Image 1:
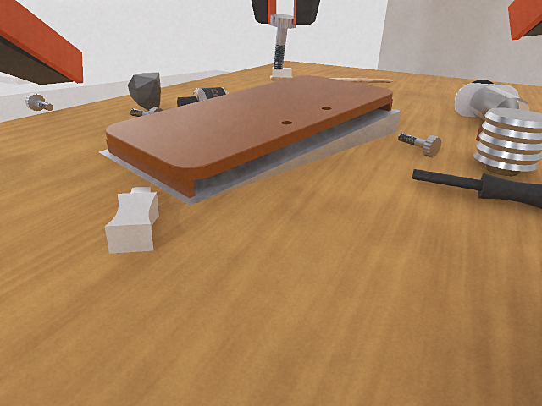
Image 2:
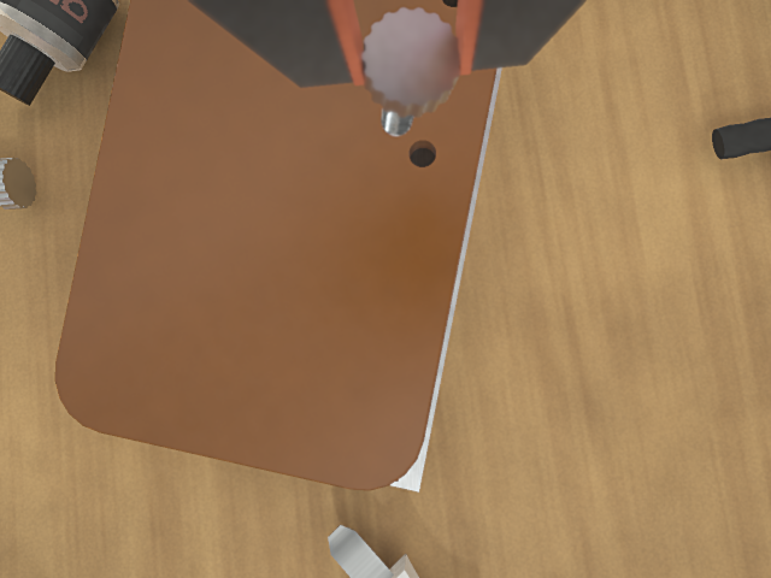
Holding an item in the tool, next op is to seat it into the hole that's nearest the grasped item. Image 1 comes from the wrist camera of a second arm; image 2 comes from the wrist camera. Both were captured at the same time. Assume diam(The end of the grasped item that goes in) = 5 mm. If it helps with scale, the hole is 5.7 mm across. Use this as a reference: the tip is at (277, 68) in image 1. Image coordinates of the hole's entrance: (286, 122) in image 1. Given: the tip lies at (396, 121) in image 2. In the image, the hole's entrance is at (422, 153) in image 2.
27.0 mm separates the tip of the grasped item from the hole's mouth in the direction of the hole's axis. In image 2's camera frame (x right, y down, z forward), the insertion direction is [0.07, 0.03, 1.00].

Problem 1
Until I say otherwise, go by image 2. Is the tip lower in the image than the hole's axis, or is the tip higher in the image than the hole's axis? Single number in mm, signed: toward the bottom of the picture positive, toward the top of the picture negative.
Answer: 2
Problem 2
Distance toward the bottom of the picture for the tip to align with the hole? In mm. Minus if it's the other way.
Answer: -2
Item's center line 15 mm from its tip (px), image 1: (281, 35)
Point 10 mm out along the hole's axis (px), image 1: (286, 103)
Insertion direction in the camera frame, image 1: [0.02, 0.86, 0.50]
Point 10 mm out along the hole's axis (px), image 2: (421, 139)
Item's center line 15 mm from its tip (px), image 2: (405, 84)
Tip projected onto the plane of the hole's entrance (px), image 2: (403, 163)
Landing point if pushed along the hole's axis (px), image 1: (278, 122)
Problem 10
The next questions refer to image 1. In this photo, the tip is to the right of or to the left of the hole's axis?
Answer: Left
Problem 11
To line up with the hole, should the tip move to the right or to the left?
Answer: Right
